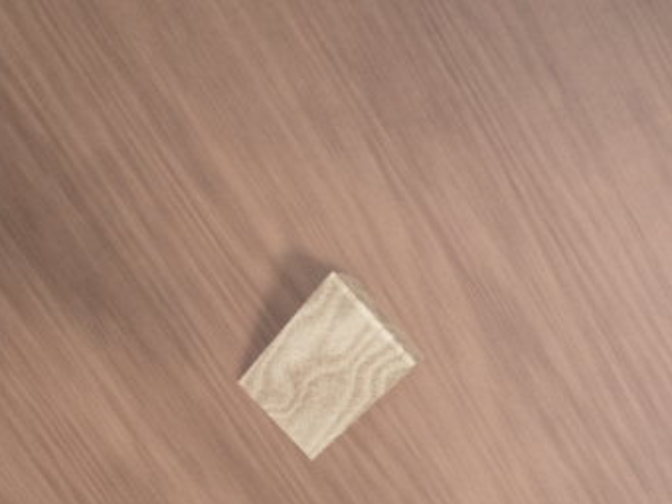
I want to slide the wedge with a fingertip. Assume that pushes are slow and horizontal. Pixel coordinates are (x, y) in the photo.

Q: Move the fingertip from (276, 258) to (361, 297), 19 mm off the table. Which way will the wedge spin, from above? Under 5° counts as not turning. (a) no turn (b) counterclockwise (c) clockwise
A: c

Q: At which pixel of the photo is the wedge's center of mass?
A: (342, 356)

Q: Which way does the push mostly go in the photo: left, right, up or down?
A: right
